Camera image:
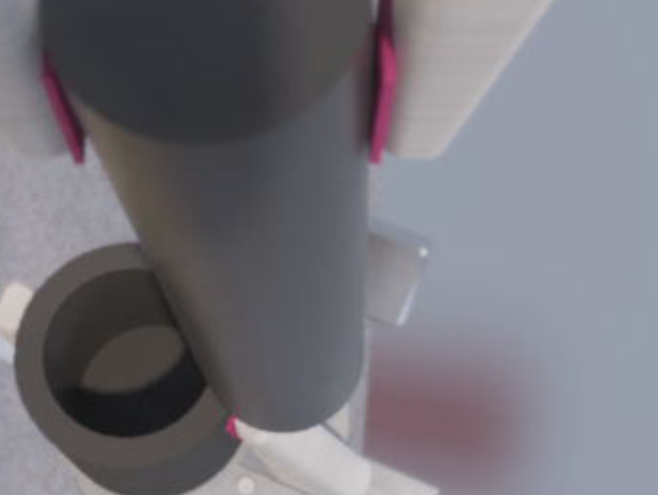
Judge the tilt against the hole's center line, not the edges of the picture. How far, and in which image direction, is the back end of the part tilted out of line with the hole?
2° to the left
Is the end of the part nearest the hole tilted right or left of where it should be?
right
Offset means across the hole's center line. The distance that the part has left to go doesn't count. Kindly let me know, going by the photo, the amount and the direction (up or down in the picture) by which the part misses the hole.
Down, 1.5 mm
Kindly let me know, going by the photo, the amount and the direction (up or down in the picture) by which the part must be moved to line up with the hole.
Up, 1.5 mm
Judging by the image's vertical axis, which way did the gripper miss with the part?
Down
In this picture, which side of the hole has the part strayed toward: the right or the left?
It has strayed toward the right.
